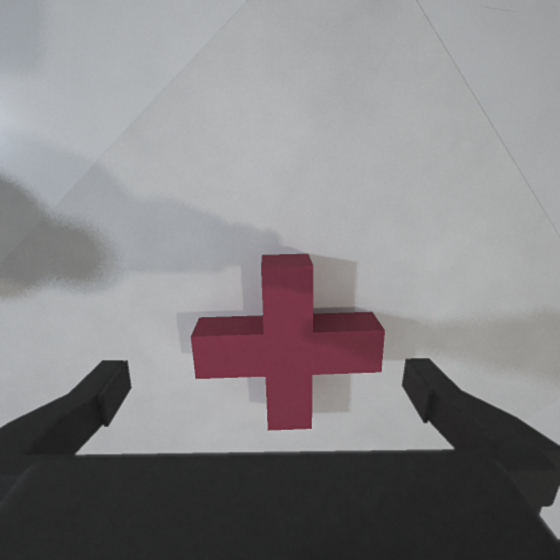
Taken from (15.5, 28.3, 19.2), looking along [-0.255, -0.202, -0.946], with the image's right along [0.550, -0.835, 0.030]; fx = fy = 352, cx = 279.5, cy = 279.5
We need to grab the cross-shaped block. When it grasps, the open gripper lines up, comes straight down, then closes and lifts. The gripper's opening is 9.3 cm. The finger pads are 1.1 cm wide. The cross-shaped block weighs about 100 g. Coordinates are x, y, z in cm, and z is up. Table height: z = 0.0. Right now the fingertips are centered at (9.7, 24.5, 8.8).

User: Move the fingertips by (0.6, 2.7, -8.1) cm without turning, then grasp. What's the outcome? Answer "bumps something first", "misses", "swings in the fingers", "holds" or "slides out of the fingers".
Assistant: slides out of the fingers

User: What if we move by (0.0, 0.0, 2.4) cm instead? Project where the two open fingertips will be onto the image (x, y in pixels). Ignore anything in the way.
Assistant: (97, 423) and (433, 420)

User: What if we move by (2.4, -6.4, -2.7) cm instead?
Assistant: (315, 365) and (528, 363)
